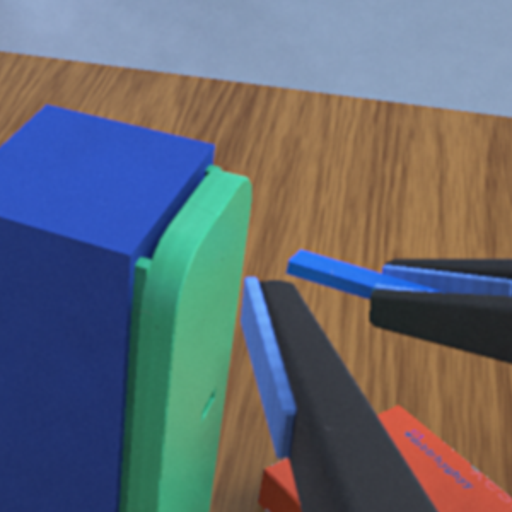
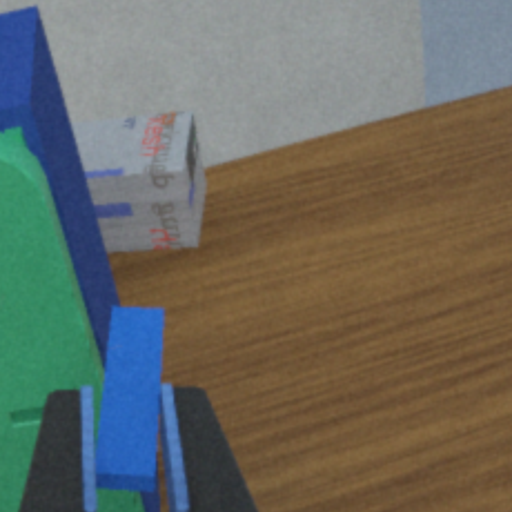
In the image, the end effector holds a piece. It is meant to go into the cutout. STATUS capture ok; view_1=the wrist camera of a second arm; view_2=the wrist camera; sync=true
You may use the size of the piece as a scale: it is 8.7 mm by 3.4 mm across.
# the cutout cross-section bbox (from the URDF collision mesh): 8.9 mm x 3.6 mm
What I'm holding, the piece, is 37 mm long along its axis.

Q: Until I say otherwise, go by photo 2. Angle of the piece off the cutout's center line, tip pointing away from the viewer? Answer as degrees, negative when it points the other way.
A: 1
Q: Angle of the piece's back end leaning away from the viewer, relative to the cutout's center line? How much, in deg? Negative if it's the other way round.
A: -1
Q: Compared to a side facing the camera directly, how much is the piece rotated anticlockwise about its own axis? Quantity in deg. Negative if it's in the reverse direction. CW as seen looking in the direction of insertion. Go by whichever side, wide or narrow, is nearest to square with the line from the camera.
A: 2
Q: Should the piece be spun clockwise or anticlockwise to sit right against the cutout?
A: anticlockwise
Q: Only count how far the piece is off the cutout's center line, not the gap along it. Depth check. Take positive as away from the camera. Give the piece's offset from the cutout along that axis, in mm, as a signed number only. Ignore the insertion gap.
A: -34.4
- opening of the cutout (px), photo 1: [208, 404]
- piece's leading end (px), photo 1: [293, 261]
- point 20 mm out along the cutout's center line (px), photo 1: [289, 432]
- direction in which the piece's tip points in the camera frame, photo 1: [-0.82, -0.28, 0.50]
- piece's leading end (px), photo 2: [138, 315]
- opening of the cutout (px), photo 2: [32, 416]
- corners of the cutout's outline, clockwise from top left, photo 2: [8, 413], [51, 406], [56, 419], [13, 425]
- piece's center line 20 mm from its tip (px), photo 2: [131, 398]
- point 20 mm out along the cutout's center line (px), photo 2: [28, 494]
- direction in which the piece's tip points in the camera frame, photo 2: [0.14, -0.65, 0.74]
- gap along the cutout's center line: 9.1 mm
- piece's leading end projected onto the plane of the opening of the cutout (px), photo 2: [135, 281]
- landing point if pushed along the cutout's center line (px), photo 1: [256, 251]
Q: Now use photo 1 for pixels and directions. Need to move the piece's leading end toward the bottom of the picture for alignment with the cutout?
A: yes
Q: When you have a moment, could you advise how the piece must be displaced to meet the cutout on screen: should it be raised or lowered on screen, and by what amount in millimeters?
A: Lowered, 39.4 mm
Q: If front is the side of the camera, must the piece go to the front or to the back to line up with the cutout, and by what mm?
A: To the front, 1.2 mm.
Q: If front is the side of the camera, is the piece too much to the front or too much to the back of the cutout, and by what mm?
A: Too much to the back, 1.2 mm.
